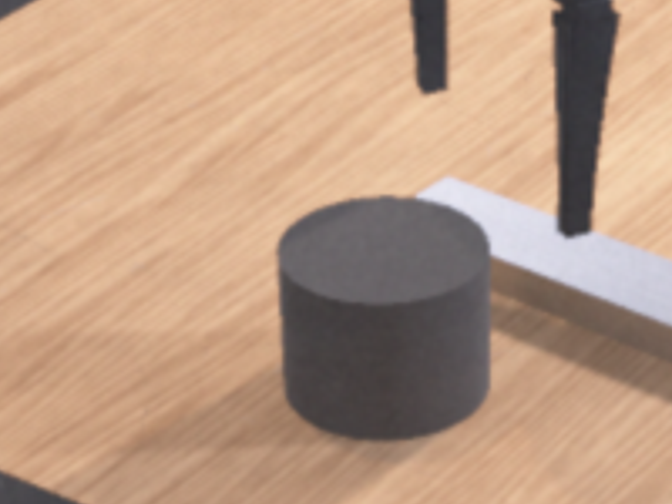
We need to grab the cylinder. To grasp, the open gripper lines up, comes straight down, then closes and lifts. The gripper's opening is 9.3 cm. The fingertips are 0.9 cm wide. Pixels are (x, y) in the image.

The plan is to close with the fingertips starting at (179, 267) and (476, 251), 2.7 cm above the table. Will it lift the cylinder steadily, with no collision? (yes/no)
no
